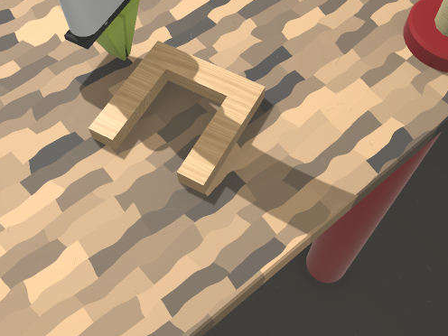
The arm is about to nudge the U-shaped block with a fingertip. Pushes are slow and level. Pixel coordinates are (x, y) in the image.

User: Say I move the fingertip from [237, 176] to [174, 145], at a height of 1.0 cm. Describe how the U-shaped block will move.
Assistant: It slides, and turns clockwise by about 20° (seen from above).

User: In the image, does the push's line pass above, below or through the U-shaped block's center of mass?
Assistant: Below it

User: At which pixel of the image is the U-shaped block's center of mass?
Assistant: [185, 104]

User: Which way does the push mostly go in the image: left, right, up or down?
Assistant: left
